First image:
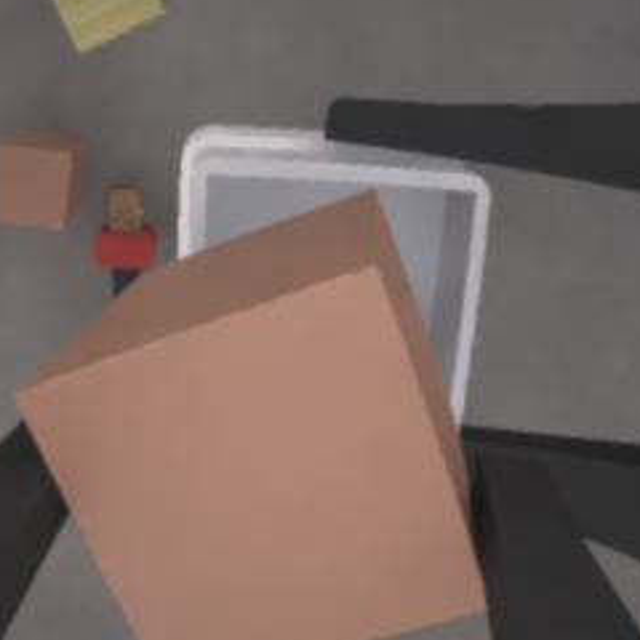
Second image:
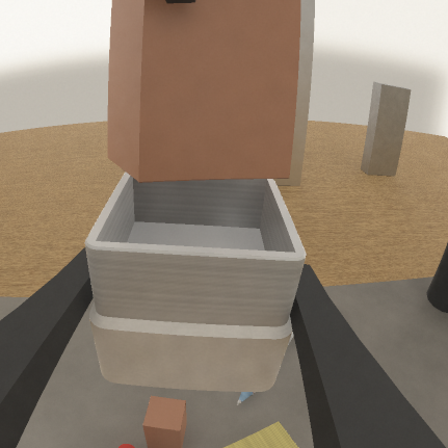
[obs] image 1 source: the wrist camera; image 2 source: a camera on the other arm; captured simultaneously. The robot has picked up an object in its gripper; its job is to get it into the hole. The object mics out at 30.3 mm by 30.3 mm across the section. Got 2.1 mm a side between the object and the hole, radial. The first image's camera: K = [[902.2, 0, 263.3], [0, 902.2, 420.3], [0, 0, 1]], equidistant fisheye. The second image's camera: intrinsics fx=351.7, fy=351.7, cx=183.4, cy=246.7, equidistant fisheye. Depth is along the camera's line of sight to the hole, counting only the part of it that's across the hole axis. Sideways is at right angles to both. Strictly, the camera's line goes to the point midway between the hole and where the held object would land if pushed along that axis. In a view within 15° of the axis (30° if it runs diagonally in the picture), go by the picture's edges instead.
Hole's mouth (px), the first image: [334, 313]
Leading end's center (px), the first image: [301, 343]
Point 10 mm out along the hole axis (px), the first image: [346, 336]
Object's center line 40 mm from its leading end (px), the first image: [262, 485]
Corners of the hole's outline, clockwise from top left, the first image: [207, 174], [477, 191], [445, 437], [197, 431]
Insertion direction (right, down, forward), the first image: [-0.06, -0.39, 0.92]
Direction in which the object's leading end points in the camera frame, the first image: [0.12, -0.37, 0.92]
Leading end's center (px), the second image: [189, 165]
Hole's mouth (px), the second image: [198, 202]
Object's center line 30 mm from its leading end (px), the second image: [195, 28]
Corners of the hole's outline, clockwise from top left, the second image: [132, 171], [266, 178], [295, 252], [95, 241]
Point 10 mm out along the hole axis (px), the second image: [200, 157]
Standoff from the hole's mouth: 6.3 mm
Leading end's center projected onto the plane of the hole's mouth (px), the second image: [188, 192]
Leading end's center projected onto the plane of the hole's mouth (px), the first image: [296, 328]
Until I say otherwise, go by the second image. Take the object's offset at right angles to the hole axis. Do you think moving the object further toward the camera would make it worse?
No
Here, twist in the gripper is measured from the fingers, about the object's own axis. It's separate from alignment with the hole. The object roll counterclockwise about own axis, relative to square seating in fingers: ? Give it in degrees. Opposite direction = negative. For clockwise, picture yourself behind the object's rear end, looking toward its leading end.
25
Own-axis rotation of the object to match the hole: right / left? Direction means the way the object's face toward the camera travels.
Left
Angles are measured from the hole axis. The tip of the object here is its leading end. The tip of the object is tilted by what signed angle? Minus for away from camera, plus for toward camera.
+10°
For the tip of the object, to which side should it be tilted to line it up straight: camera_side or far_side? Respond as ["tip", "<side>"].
["tip", "far_side"]
